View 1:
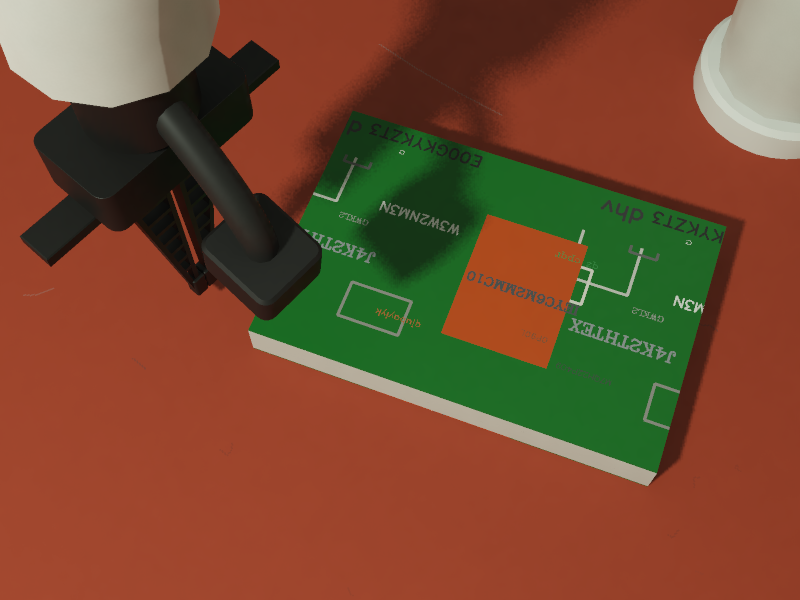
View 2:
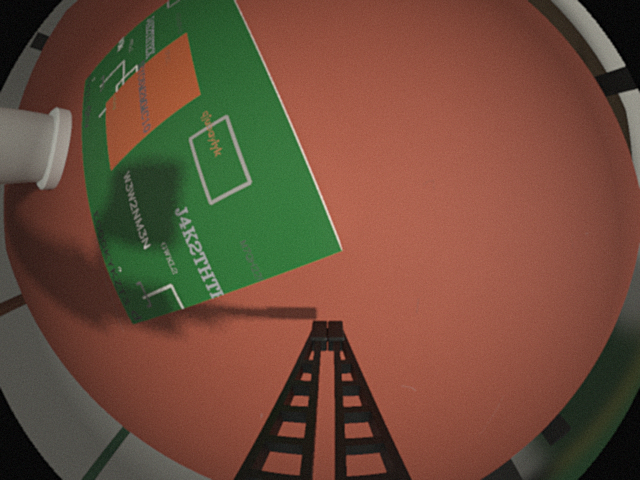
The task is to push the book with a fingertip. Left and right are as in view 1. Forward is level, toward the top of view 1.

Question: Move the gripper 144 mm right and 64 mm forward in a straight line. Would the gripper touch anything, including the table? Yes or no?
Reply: Yes
